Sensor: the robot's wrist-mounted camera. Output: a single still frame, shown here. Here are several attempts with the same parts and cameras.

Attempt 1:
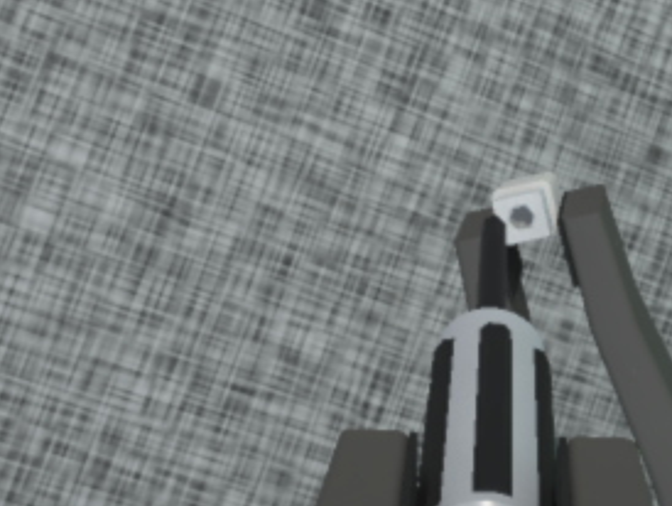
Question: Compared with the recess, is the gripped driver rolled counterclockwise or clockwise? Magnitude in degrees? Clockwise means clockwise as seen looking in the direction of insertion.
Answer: Counterclockwise, 1°
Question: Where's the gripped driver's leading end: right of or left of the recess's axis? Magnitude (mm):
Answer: Left, 1.1 mm
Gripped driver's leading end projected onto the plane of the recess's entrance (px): x=516, y=200

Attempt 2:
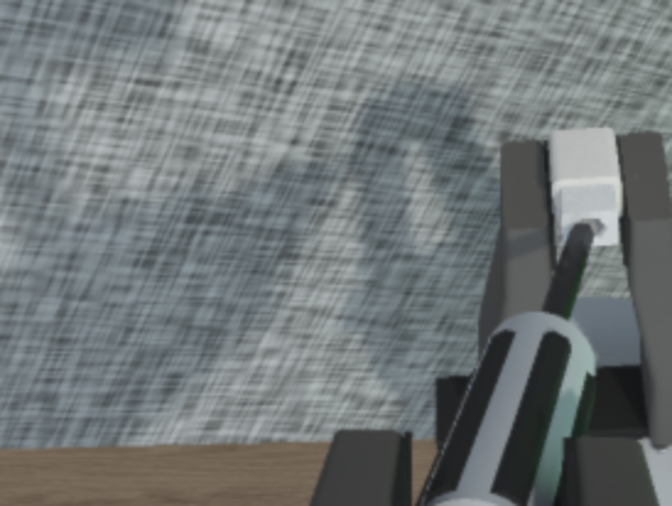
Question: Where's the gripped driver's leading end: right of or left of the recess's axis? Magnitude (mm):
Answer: Left, 1.7 mm
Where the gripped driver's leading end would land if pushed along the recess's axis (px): x=581, y=228

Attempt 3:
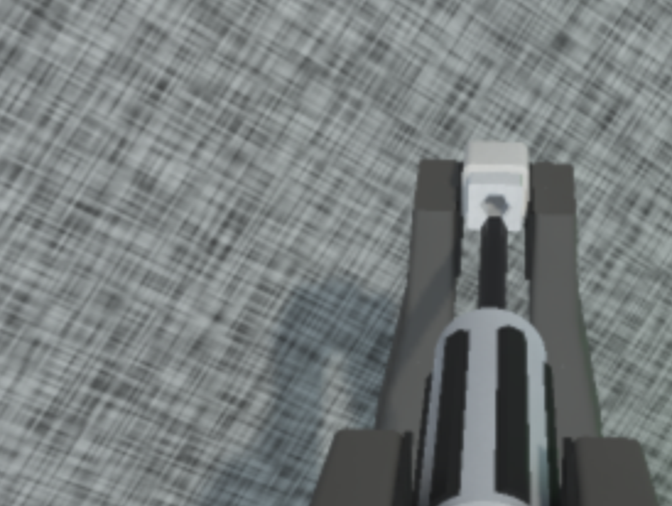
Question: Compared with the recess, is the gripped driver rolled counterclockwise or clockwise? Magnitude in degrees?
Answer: 0°
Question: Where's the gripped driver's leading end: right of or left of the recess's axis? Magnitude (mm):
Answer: 0.0 mm
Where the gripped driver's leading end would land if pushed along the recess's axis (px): x=494, y=207

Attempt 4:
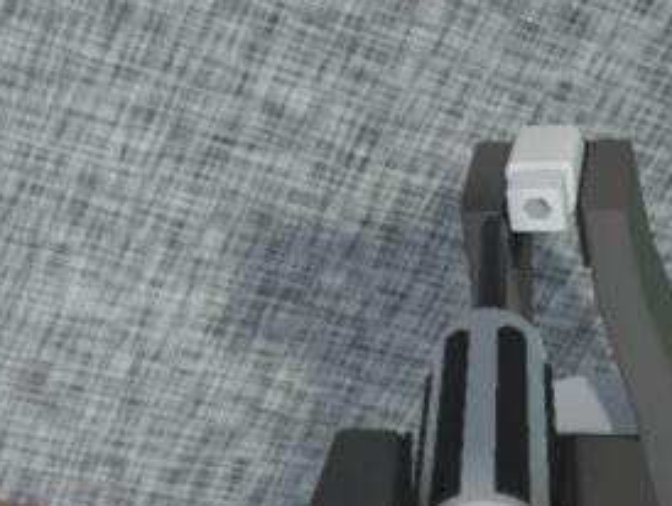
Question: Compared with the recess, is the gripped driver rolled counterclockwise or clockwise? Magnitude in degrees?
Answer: Clockwise, 8°
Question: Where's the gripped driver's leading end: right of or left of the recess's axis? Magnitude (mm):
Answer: Left, 7.6 mm
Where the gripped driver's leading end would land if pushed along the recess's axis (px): x=498, y=212
